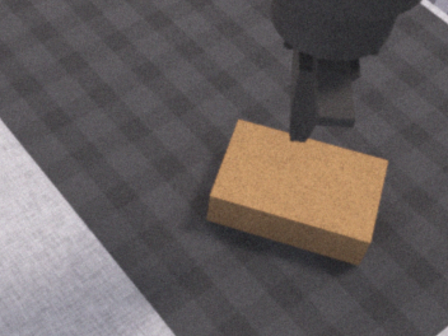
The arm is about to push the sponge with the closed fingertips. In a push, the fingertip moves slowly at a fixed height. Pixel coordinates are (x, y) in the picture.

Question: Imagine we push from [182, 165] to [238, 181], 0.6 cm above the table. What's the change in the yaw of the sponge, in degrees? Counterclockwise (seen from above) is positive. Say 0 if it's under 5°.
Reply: 0
